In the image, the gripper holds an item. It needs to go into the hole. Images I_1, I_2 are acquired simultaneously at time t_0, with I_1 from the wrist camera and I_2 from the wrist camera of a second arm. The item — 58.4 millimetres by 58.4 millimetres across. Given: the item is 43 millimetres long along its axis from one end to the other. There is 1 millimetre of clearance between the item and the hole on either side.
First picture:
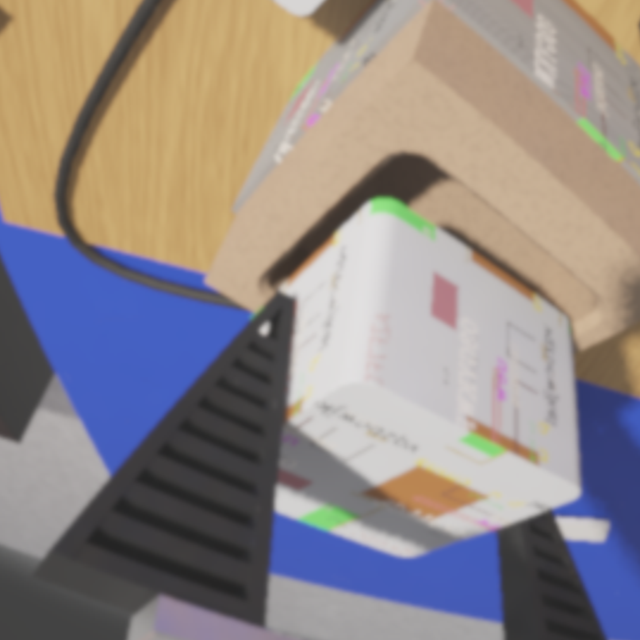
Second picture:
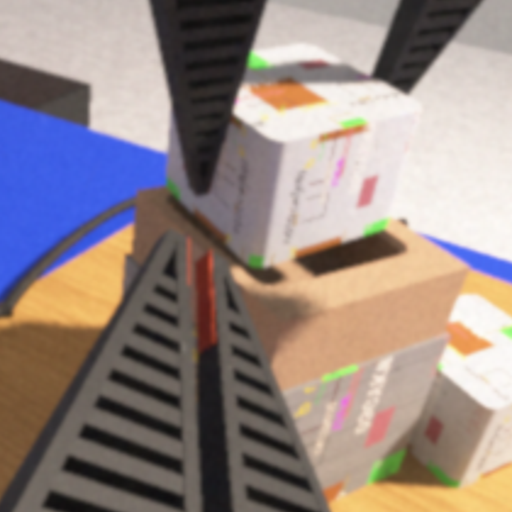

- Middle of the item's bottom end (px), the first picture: (404, 324)
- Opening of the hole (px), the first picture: (425, 298)
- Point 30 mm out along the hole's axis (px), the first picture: (402, 404)
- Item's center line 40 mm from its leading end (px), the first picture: (389, 475)
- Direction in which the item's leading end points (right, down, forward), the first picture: [0.10, -0.83, 0.55]
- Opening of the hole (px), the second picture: (284, 222)
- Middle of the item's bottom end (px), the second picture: (273, 203)
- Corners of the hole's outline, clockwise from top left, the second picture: (165, 197), (296, 174), (409, 249), (267, 286)
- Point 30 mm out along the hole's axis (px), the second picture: (301, 141)
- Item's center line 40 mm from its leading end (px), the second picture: (292, 96)
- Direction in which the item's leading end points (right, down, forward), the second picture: [-0.06, 0.79, 0.61]
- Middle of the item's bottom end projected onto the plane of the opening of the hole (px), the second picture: (271, 213)
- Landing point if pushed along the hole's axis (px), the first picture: (407, 311)
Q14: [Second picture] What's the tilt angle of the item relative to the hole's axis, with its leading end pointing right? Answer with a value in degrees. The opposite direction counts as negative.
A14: 1.3
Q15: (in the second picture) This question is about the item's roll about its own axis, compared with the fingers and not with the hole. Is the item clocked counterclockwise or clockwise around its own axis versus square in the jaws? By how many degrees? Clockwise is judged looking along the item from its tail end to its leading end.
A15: 0.0°
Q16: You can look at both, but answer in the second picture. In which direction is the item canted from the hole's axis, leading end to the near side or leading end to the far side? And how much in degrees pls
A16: Far side, 5.4°
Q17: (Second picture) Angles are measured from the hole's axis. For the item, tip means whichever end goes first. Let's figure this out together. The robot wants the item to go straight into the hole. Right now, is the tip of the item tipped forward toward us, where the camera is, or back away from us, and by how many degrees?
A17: Back away from us, 5.4 degrees.
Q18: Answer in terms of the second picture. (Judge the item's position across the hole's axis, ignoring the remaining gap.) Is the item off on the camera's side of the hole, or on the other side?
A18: the other side
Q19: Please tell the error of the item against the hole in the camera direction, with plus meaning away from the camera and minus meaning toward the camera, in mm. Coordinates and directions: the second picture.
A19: +5.0 mm
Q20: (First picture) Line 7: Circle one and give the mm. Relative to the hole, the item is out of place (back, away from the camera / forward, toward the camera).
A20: Back, away from the camera, 6.1 mm
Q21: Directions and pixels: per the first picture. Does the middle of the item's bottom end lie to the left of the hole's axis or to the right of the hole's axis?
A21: Left
